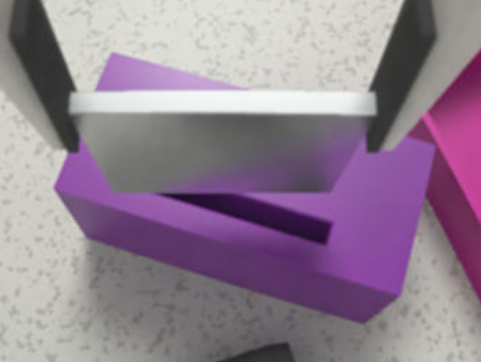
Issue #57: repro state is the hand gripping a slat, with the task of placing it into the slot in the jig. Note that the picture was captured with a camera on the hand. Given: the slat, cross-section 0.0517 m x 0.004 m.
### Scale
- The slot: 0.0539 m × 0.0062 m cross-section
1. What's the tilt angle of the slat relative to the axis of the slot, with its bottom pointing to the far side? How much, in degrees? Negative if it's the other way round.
5
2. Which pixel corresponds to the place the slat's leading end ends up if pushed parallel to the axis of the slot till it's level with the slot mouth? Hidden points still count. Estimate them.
(222, 204)
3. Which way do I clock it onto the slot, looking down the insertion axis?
Clockwise
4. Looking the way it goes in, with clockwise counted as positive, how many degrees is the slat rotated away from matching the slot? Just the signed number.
-18
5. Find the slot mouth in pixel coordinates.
(229, 203)
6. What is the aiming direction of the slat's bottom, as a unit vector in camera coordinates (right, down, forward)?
[0.00, 0.25, 0.97]
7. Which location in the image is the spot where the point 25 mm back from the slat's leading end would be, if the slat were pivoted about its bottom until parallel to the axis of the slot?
(222, 144)
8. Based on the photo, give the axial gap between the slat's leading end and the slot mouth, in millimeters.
14.7
